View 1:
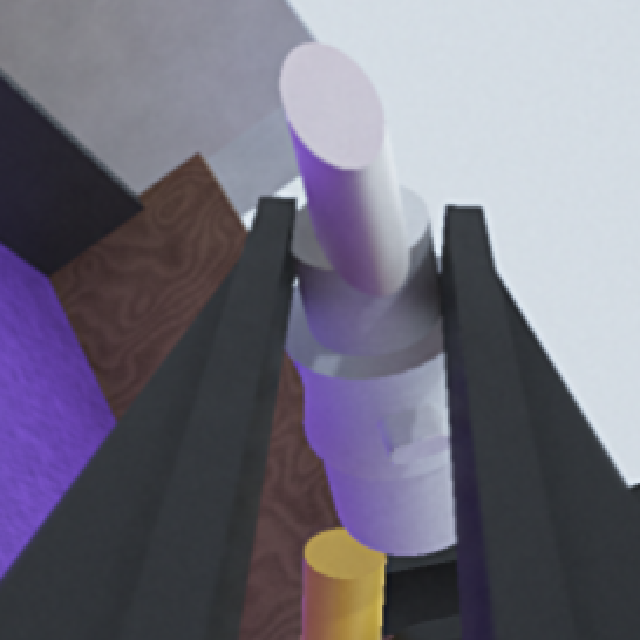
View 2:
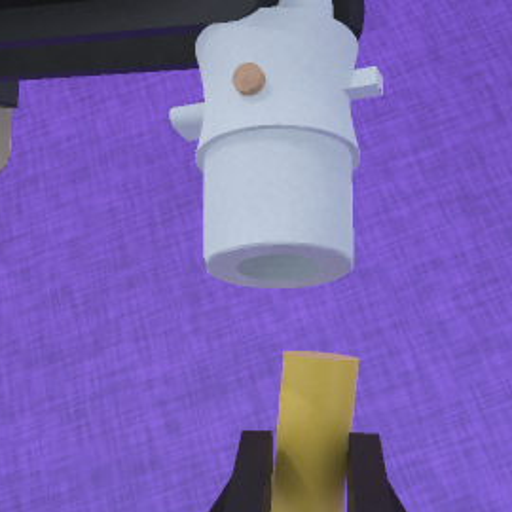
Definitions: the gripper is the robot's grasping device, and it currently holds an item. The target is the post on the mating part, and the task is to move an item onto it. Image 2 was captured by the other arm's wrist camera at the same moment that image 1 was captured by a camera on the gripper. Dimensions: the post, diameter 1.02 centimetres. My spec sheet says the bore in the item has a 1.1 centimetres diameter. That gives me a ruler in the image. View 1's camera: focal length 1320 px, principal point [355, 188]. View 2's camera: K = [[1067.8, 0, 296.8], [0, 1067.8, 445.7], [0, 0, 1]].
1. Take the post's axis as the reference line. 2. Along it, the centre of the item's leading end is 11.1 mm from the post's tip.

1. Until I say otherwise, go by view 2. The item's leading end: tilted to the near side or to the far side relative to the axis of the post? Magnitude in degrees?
near side, 18°
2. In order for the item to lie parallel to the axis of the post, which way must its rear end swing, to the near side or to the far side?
near side
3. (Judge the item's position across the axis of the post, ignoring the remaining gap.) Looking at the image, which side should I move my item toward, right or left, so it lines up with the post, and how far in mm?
Right, 6.6 mm
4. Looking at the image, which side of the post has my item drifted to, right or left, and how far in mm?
Left, 6.6 mm
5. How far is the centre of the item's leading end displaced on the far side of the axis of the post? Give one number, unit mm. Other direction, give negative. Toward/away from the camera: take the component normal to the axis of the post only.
-5.3
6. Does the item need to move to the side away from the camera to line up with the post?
Yes
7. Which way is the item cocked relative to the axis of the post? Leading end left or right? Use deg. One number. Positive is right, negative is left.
+6
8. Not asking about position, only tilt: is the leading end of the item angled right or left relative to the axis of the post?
right
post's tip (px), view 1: [345, 553]
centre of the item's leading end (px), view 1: [414, 492]
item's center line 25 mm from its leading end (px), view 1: [381, 339]
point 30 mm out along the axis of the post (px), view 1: [354, 339]
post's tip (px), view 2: [321, 355]
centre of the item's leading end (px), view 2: [279, 268]
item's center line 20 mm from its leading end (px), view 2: [277, 119]
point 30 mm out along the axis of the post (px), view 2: [343, 125]
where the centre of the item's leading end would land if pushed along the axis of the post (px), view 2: [271, 354]
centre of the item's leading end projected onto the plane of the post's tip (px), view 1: [409, 569]
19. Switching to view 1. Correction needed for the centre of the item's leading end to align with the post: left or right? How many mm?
left, 8.1 mm
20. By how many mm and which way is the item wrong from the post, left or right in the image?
8.1 mm right
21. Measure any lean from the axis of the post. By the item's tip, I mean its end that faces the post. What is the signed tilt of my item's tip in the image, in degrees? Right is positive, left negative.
11°
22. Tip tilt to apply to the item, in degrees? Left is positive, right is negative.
+11°
